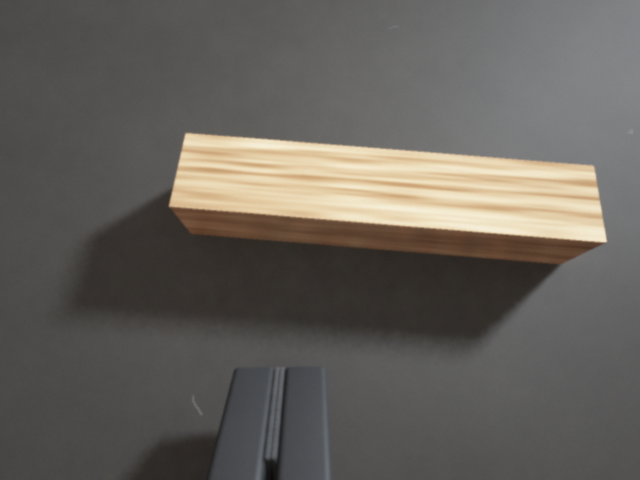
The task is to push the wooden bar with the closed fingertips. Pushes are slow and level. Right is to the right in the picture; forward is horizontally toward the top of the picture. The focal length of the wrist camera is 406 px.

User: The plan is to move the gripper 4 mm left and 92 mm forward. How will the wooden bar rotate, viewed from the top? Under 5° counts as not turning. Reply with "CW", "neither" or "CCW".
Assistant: CW
